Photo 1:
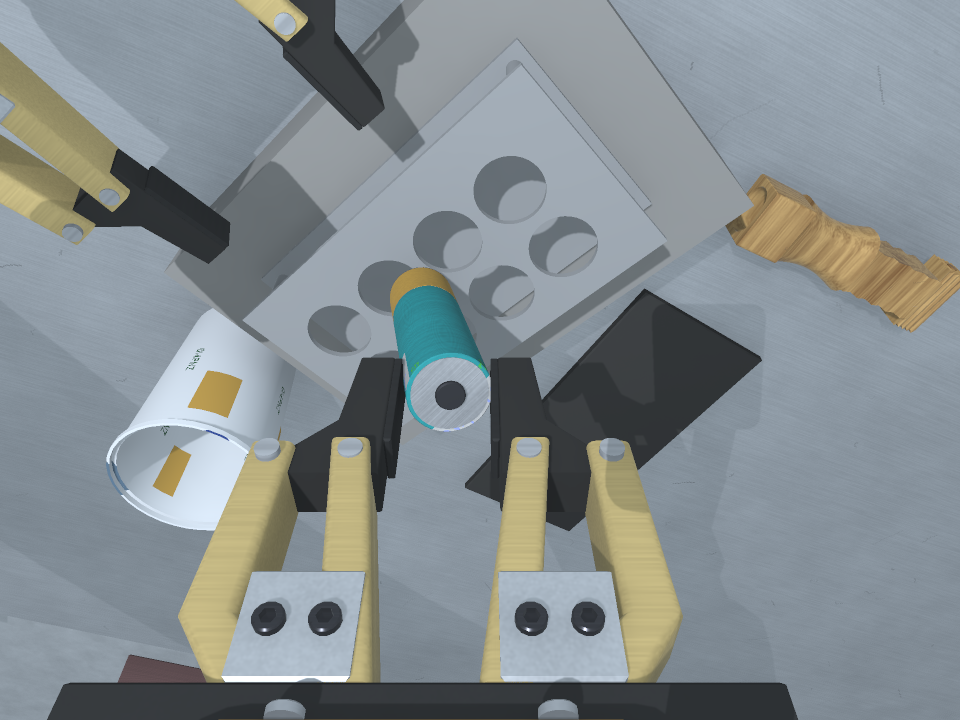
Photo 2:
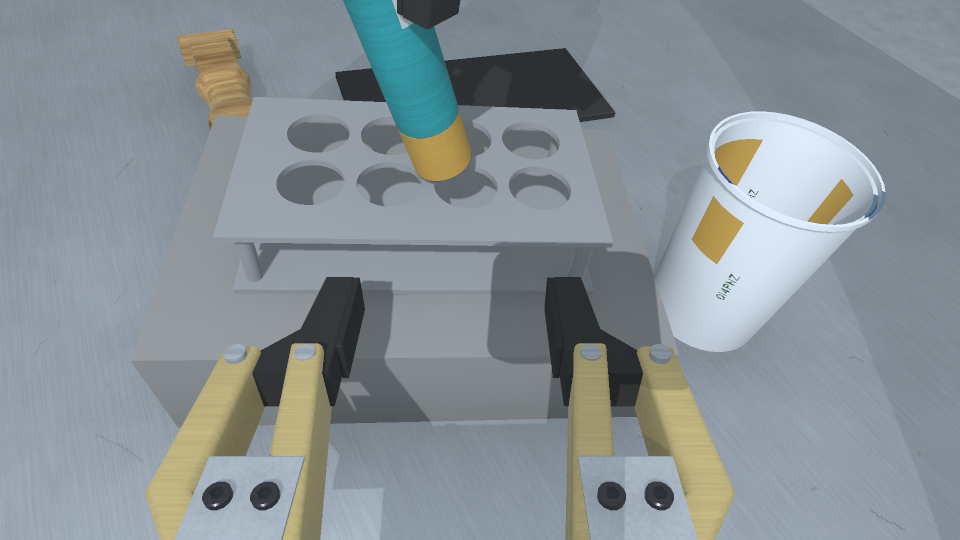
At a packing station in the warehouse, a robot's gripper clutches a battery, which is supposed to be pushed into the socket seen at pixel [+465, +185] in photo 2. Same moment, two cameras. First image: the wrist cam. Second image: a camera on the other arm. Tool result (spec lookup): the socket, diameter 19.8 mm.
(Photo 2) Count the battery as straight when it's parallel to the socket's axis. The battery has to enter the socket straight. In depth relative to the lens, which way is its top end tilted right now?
Toward the lens
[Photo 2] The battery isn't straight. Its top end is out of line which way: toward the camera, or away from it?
toward
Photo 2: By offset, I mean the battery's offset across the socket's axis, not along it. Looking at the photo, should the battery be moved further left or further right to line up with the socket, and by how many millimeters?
Further right, 7.6 mm
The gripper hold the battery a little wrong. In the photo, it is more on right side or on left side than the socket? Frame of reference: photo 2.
Left side
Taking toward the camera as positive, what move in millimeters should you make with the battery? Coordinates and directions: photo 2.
5.3 mm
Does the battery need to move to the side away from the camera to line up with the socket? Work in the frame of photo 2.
No
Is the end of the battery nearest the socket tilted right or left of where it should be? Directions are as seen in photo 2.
right
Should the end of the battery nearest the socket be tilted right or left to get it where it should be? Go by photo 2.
left
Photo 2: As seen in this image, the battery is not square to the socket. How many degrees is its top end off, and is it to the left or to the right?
17 degrees, to the left
